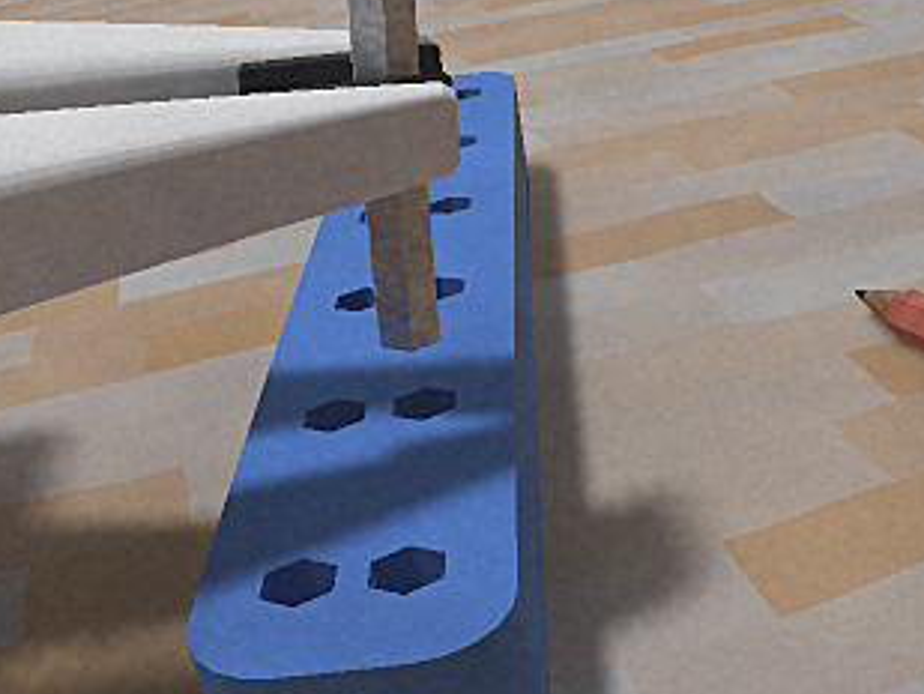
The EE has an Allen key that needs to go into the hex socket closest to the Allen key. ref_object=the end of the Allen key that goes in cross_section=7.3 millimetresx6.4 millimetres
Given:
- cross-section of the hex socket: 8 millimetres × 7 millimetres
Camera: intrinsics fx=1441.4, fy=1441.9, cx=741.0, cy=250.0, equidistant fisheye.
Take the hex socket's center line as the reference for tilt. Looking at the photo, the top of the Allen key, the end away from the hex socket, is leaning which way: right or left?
right
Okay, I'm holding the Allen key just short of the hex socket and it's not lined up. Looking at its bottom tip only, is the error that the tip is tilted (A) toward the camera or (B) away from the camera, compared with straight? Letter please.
B
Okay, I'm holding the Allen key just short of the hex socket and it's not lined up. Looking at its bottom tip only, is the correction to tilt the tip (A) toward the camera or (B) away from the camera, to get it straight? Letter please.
A
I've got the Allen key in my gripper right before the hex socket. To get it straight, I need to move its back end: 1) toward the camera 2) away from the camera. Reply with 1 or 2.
2
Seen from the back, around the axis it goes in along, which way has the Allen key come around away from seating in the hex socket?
Counterclockwise
